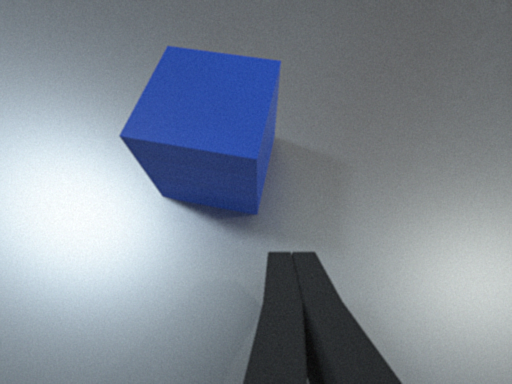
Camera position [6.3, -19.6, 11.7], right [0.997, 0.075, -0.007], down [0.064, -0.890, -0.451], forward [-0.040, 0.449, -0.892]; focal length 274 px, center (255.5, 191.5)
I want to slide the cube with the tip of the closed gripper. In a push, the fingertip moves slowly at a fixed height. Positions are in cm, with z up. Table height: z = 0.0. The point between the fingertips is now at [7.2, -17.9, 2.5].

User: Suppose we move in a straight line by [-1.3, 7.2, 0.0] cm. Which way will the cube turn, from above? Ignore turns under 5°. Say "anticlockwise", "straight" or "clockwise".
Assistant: anticlockwise

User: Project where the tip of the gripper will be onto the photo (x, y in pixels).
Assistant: [265, 107]

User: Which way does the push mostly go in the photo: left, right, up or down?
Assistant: up

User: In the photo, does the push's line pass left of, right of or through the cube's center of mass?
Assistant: Right of it

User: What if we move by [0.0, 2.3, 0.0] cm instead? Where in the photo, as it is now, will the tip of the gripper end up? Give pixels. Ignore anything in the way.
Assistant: [291, 211]

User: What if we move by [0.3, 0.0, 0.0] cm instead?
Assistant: [299, 276]

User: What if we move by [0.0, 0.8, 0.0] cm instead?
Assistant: [290, 250]

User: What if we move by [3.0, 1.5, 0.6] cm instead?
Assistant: [386, 231]
